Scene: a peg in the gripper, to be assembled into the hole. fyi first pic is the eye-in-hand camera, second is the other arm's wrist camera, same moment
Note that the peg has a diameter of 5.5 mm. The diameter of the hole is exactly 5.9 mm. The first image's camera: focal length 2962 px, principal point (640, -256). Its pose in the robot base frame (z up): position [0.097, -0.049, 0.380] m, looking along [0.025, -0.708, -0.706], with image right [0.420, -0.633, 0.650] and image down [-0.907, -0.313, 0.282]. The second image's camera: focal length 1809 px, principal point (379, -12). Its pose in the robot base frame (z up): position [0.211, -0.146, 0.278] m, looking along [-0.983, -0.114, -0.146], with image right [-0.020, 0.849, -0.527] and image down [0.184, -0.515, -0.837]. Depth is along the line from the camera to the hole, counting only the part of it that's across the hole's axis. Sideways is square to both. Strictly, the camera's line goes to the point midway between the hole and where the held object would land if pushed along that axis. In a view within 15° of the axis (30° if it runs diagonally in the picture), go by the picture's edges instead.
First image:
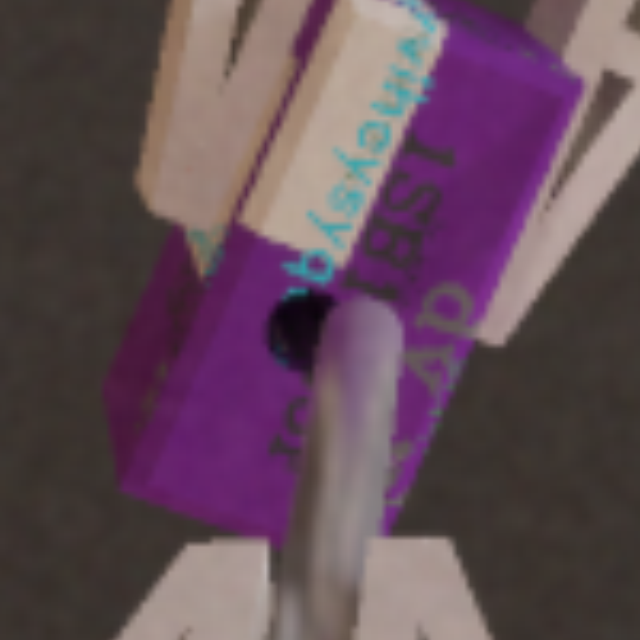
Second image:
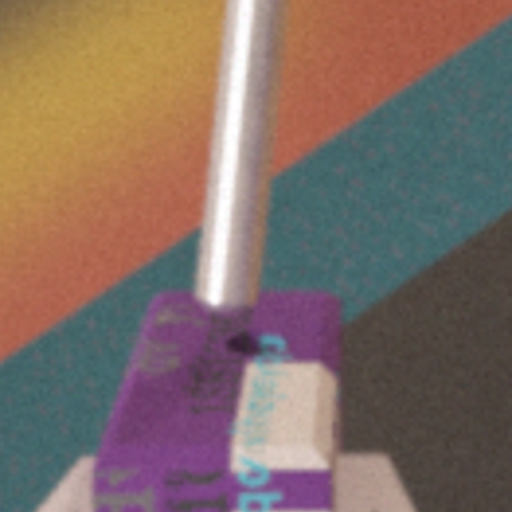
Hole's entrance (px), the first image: (308, 331)
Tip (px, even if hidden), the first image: (362, 330)
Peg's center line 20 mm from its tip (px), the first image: (341, 472)
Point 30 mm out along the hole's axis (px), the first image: (367, 470)
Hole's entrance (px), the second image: (256, 342)
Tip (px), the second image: (225, 310)
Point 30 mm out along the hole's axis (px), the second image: (250, 17)
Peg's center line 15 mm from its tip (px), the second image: (243, 141)
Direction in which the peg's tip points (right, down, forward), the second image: [-0.10, 0.99, -0.05]
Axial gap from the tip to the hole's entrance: 4.0 mm
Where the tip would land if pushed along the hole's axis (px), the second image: (226, 352)
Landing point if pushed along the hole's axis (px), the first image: (355, 314)
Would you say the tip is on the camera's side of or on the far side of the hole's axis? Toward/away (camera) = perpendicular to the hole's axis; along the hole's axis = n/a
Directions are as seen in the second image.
Camera's side
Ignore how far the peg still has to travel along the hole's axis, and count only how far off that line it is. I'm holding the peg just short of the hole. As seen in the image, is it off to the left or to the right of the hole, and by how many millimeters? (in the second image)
To the left, 2.7 mm
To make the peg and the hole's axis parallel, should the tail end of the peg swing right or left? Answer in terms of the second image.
Left
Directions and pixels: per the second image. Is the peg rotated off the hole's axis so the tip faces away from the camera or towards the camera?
Towards
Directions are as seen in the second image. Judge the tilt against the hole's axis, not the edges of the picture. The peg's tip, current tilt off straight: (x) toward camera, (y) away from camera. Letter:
x
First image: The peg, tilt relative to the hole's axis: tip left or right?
Right
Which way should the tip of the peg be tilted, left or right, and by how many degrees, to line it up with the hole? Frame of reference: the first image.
Left, 14 degrees
